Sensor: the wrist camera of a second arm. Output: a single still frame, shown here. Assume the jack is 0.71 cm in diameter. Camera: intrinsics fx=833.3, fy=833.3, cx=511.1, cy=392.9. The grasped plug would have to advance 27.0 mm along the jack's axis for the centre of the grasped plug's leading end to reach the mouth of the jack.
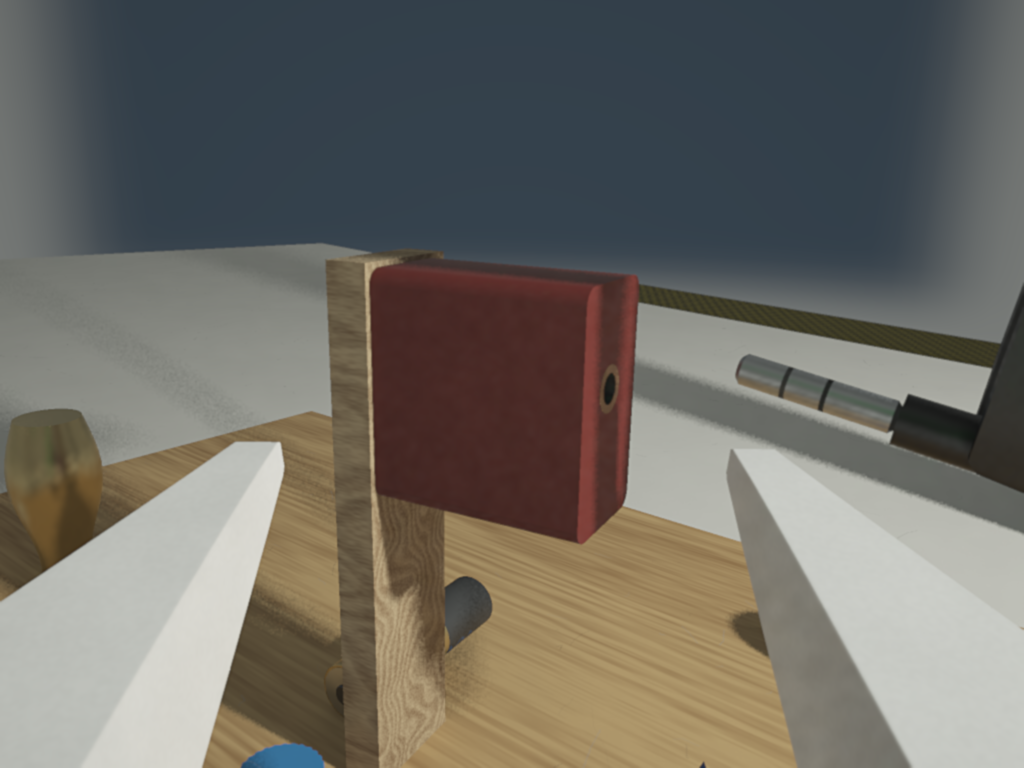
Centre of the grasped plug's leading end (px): [739, 367]
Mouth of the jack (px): [609, 388]
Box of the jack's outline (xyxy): [603, 372, 615, 405]
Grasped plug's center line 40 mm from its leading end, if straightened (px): [969, 397]
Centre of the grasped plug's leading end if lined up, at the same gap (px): [735, 408]
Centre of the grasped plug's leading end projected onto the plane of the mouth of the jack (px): [611, 351]
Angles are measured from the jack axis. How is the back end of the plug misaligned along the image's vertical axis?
Tilted down
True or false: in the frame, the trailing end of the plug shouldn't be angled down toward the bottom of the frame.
True
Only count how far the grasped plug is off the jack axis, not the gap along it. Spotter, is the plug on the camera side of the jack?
Yes
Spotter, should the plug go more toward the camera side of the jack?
No
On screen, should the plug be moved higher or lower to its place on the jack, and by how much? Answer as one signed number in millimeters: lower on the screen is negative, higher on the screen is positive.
-8.0 mm
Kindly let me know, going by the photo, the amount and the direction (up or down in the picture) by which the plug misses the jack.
Up, 8.0 mm
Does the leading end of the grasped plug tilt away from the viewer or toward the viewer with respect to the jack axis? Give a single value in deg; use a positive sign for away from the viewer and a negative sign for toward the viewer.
0.3
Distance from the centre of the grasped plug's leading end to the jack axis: 8.3 mm
